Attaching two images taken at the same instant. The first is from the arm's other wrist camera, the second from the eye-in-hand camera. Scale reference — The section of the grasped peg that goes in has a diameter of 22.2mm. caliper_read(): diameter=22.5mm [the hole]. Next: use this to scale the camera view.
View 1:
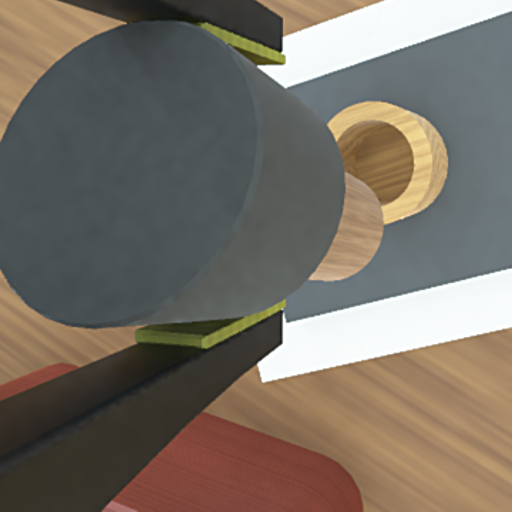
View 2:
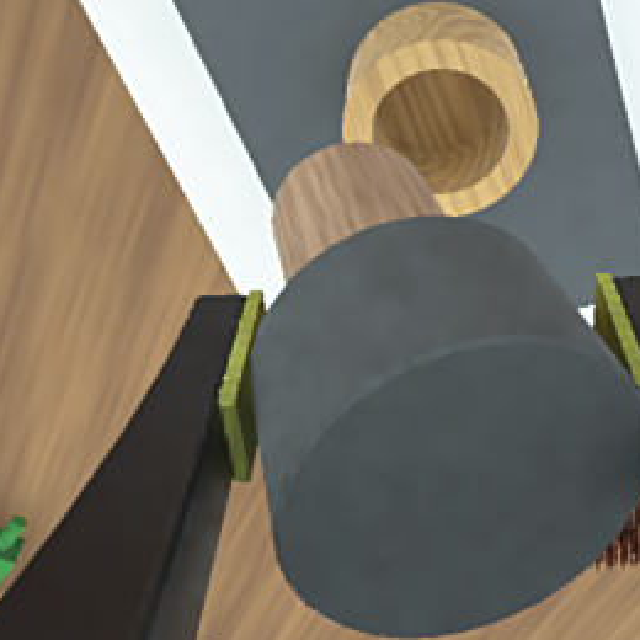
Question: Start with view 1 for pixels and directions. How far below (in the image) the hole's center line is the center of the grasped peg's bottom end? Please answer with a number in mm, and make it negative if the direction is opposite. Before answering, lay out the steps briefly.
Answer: Leading end at [337, 227], hole at [371, 163]
Gap along the axis ≈ 22.3 mm
Pushed straight in, it lands at [373, 216]
Its miss has a component of 53.0 px down in the image
Scale that way ≈ 3.9 px/mm
Offset = 53.0 / 3.9 = 13.6 mm
Answer: 13.6
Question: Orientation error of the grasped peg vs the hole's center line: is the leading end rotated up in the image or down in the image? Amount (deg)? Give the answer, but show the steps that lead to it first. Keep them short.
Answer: Leading end at [337, 227]
50 mm back along its center line: [153, 172]
If it were straight, that would be at [151, 283]
The difference has a component of 109.6 px up in the image
At about 8.77 px/mm, that's 109.6 / 8.77 = 12.5 mm
Its back end leans asin(12.5 / 50) = 14° that way, so its leading end points down in the image
Answer: down, 14 degrees
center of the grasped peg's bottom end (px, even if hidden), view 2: [348, 209]
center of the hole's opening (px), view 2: [440, 134]
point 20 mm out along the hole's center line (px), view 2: [445, 193]
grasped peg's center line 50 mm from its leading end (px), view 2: [456, 461]
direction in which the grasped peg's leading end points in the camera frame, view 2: [-0.26, -0.44, 0.86]
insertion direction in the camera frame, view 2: [-0.02, -0.49, 0.87]
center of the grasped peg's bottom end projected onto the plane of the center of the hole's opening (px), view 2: [356, 140]
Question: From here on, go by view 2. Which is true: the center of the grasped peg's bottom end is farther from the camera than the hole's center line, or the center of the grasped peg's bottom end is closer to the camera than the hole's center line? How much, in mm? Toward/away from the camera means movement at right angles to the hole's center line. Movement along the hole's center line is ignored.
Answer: farther, 1.3 mm
